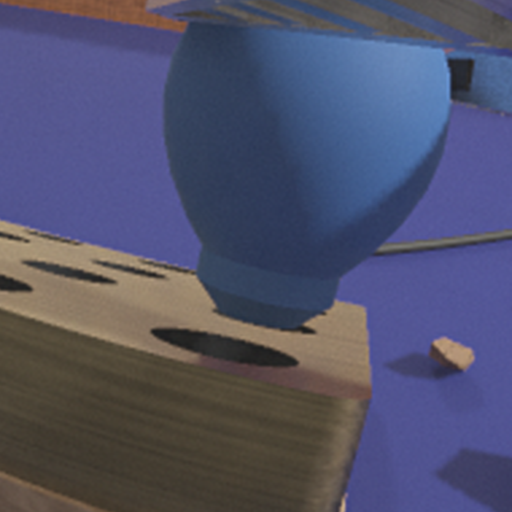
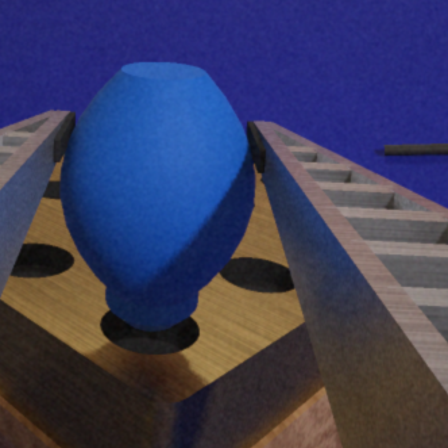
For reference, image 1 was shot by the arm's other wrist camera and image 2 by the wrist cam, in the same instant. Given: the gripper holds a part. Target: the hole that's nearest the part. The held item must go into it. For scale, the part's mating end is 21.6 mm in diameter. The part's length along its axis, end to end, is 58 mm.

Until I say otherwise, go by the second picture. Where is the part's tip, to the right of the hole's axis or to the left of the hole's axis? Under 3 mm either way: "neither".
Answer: neither

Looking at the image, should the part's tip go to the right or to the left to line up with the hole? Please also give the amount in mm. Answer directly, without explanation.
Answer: 0.0 mm

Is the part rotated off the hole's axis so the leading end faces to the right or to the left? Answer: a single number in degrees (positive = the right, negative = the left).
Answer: +2

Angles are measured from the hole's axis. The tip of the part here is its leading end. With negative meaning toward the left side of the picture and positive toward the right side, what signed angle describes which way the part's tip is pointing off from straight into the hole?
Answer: +2°

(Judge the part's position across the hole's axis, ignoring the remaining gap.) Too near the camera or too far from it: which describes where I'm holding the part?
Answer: Too near the camera.

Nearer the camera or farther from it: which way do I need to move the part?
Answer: Farther from it.

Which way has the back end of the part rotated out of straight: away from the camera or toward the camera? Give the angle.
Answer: Toward the camera, 5°

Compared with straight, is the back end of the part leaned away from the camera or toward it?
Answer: Toward the camera
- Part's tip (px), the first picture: (257, 315)
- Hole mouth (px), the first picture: (224, 346)
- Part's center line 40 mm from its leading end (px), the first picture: (317, 59)
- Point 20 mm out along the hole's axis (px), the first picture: (252, 226)
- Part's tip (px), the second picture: (150, 314)
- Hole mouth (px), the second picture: (150, 326)
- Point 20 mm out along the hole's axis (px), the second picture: (157, 247)
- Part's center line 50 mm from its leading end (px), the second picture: (161, 106)
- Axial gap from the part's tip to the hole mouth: 6.7 mm
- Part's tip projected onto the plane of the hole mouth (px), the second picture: (148, 342)
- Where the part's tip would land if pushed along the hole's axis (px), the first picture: (247, 358)
